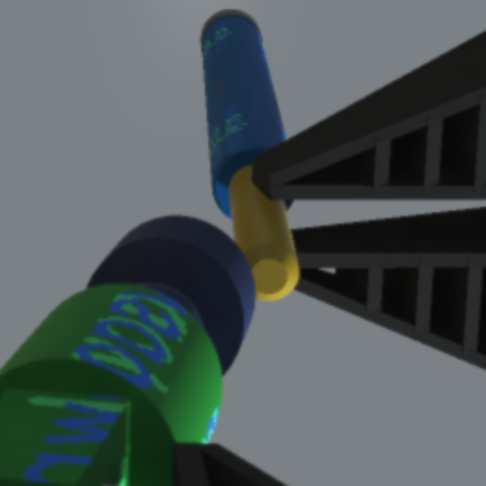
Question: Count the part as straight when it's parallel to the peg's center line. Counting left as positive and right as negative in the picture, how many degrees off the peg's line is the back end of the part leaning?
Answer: 9°
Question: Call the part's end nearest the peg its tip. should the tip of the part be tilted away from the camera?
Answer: no
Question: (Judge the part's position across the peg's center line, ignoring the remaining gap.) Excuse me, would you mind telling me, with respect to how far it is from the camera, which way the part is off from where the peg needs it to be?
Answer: Too near the camera
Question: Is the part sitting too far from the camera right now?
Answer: No
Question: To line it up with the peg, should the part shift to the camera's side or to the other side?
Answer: the other side
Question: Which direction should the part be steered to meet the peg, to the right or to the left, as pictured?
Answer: It should be steered to the right.
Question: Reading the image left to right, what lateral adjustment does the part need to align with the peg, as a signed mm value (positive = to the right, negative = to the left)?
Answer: +12 mm
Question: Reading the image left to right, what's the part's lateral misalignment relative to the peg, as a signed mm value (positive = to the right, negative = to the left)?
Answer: -12 mm
